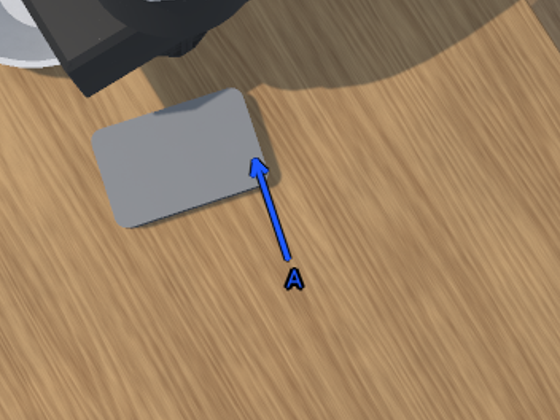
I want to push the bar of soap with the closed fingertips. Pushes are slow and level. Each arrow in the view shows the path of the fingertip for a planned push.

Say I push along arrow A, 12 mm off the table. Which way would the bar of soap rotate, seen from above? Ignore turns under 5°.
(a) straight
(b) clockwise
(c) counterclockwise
c
